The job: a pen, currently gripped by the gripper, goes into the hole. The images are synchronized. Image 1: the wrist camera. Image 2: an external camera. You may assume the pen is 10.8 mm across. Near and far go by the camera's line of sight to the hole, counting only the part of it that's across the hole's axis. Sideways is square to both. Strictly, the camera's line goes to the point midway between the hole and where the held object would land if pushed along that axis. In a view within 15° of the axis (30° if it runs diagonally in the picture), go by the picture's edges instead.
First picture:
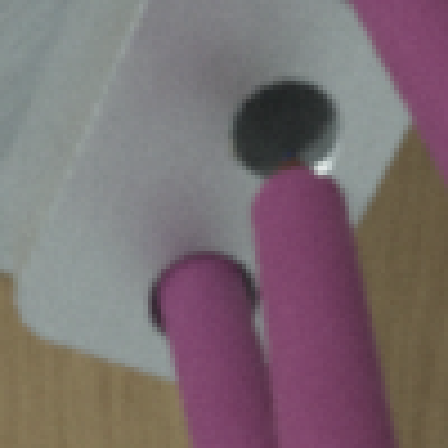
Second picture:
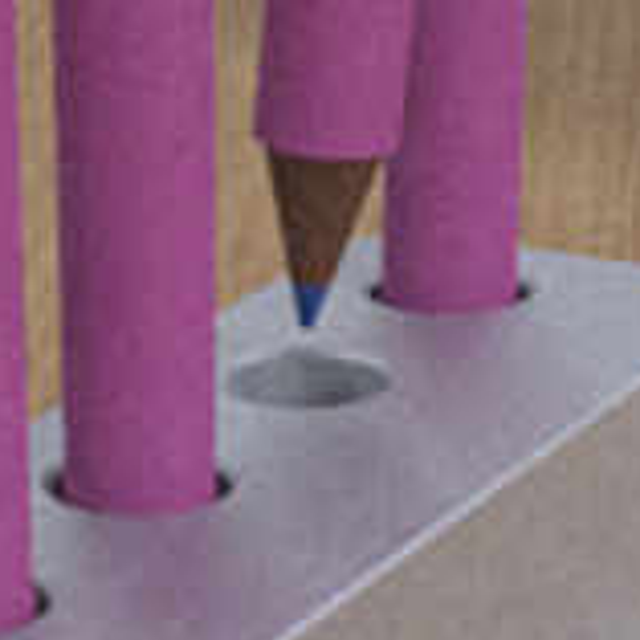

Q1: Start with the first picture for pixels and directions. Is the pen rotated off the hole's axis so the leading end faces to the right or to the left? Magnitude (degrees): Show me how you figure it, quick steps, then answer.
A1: Leading end at (290, 156)
50 mm back along its center line: (326, 377)
If it were straight, that would be at (372, 367)
The difference has a component of 46.2 px to the left
At about 10.47 px/mm, that's 46.2 / 10.47 = 4.4 mm
Its rear end leans asin(4.4 / 50) = 5° that way, so its leading end points to the right
So: Right, 5 degrees
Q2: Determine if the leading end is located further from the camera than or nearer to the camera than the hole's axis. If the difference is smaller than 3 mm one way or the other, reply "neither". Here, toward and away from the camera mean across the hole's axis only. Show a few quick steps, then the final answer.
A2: The first picture: leading end at (290, 156), hole at (286, 133)
The second picture: leading end at (306, 327), hole at (304, 377)
Let g be the gap along the axis, d the offset away from the first picture's camera, and s the offset to the right in the first picture
s ≈ -0.5 mm
In the first picture it looks 2.7 mm out along the axis: 0.43 g + 0.9 d = 2.7
In the second picture it looks 3.7 mm out along the axis: 0.94 g + 0.32 d - 0.09 s = 3.7
Solving: g = 3.4 mm, d = 1.4 mm
So: neither
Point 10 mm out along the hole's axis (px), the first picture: (299, 168)
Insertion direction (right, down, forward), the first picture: [0.00, -0.51, 0.86]
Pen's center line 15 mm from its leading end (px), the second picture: (326, 129)
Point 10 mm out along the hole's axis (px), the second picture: (305, 247)
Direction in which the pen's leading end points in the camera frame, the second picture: [-0.04, 0.88, 0.48]
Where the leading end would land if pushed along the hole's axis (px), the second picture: (305, 370)
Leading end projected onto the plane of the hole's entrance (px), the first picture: (285, 145)
